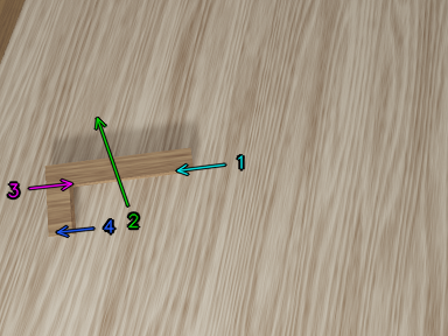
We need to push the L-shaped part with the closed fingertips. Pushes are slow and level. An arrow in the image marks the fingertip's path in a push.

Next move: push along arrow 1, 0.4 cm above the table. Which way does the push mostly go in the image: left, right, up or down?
left

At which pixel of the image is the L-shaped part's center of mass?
[106, 178]

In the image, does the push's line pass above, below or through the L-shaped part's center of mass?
Through it

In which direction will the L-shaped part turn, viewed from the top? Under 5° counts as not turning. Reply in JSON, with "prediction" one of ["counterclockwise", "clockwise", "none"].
{"prediction": "none"}
